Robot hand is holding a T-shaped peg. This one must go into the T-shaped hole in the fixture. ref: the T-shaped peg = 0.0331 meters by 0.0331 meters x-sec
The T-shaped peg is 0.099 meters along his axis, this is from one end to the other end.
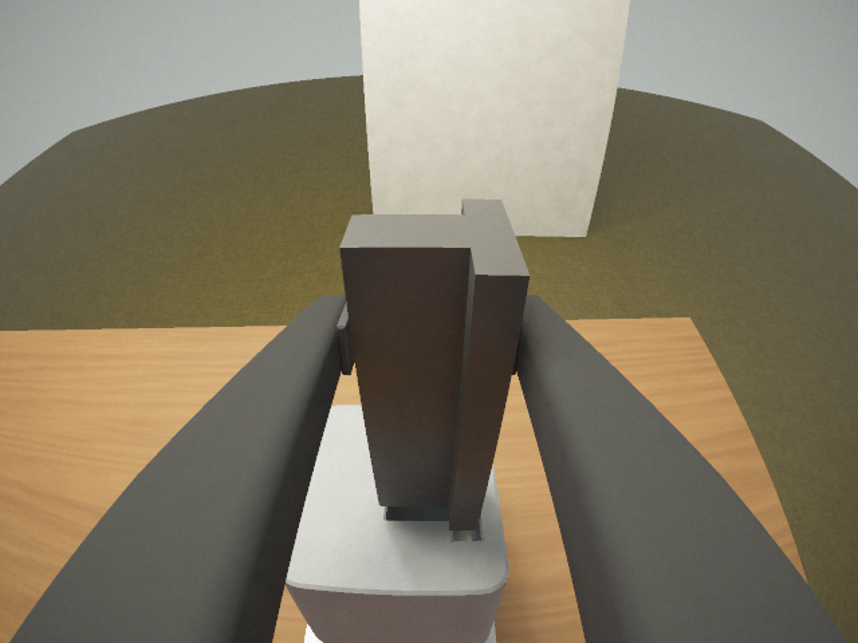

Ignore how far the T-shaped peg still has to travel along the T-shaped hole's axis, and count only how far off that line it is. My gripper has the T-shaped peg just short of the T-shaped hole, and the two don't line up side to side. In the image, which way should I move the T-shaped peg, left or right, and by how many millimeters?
Right, 1.9 mm

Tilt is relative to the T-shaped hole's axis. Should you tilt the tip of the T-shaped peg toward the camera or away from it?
toward

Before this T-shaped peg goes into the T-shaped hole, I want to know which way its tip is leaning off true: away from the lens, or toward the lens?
Away from the lens
